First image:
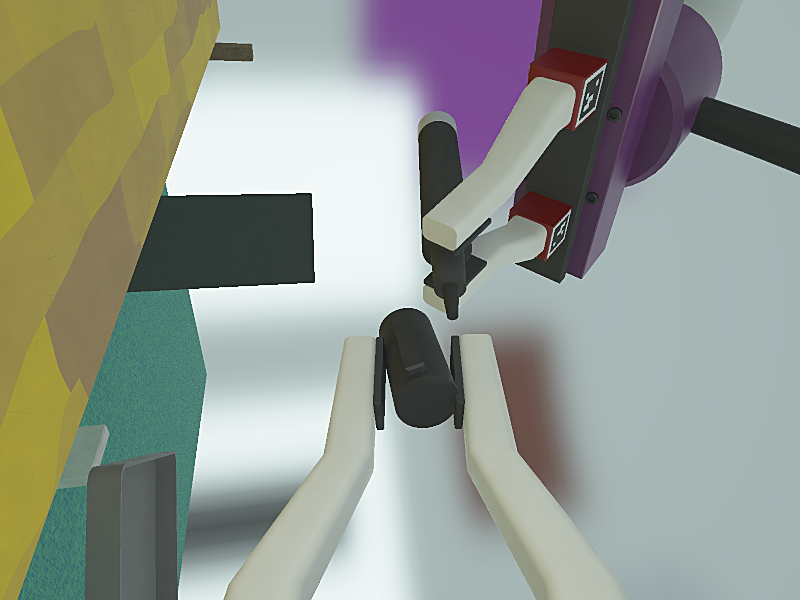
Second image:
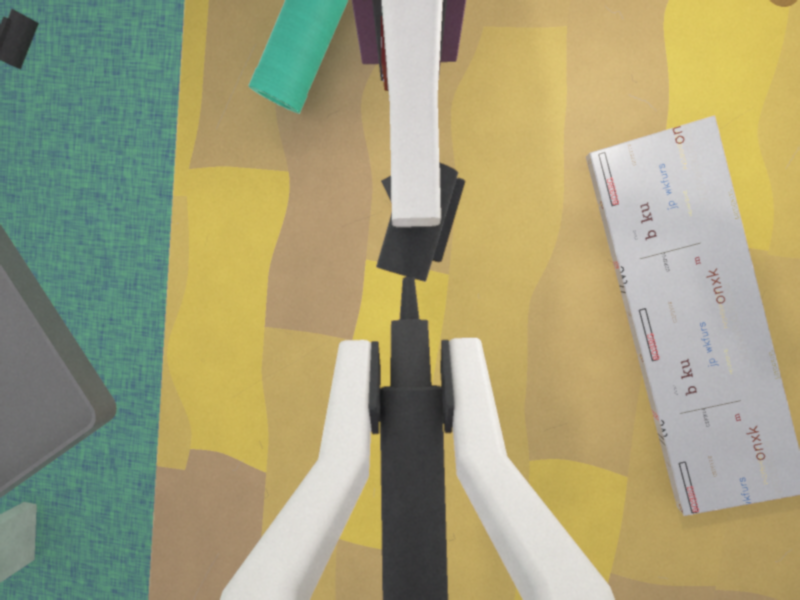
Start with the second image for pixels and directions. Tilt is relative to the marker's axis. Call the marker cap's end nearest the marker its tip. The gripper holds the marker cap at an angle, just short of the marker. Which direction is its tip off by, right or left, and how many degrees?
Left, 18 degrees
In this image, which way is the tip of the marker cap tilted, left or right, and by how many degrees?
Left, 18 degrees
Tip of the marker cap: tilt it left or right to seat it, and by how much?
Right by 18°
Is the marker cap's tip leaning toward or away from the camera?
It's leaning away from the camera.
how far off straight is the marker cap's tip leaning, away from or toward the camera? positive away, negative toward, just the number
+10°
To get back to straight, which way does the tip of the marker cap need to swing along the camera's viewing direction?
Toward the camera
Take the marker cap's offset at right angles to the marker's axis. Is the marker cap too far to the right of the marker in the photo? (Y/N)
N
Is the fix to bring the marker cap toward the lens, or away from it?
Toward the lens, 12.7 mm.
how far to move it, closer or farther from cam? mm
closer, 12.7 mm
